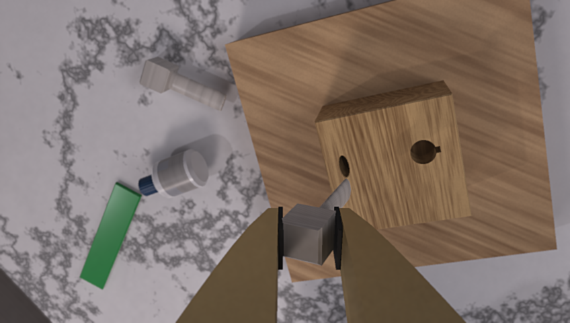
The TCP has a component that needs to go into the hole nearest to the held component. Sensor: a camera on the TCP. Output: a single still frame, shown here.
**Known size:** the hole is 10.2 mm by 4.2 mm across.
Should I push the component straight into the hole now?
Not yet. Tilt the component's rear end 14° to the right and 4° nearer to the camera, pivoting on its tip. Twist it 14° anticlockwise, as seen from its rear end. Move the component 2.7 mm to the left and 0.8 mm nearer to the camera. Then guide it straight in.
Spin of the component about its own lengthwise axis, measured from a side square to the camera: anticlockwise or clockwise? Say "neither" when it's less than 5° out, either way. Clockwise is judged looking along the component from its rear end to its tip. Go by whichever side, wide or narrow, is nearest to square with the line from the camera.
Anticlockwise
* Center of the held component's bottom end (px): [346, 190]
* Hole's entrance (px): [344, 166]
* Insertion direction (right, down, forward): [0.18, -0.32, 0.93]
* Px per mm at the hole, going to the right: 2.3
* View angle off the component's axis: 29°
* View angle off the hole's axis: 20°
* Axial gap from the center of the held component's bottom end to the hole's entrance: 24.2 mm
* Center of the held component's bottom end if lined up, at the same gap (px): [339, 186]
